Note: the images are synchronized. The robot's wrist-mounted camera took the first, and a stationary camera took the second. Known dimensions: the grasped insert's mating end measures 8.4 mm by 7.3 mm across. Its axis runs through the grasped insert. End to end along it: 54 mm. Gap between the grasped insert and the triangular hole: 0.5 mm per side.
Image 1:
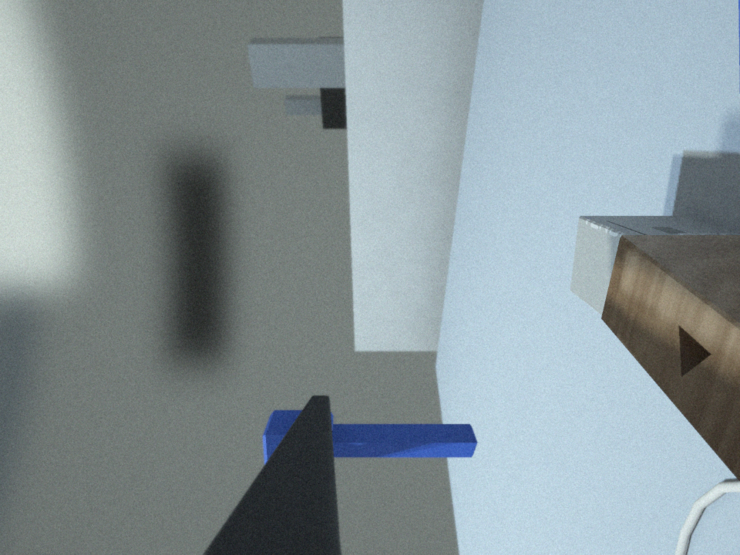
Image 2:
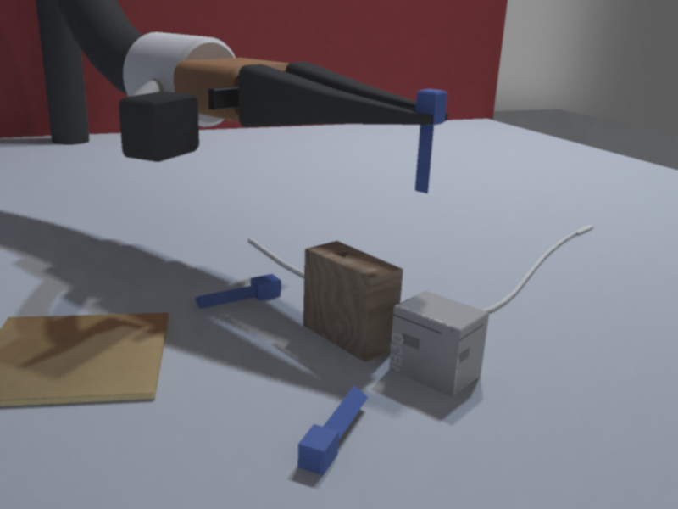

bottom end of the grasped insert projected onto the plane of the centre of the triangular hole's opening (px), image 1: [603, 441]
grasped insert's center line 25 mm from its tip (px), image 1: [377, 441]

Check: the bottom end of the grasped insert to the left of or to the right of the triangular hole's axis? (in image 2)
right

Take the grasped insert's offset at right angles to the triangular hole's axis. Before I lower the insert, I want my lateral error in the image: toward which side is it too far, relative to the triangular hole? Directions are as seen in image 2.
The right.
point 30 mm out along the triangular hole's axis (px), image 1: [529, 351]

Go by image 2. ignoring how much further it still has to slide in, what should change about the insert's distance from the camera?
make it closer

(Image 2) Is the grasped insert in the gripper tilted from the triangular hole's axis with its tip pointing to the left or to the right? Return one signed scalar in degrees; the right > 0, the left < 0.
0
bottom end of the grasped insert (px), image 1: [474, 441]
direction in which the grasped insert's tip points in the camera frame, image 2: [-0.04, 0.94, 0.35]

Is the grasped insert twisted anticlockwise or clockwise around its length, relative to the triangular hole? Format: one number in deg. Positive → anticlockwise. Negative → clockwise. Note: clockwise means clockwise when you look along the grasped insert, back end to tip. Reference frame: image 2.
10
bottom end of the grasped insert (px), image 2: [423, 191]
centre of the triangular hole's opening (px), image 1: [689, 351]
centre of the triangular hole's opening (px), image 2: [342, 254]
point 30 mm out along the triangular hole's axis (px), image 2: [344, 200]
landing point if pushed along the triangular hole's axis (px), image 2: [418, 249]
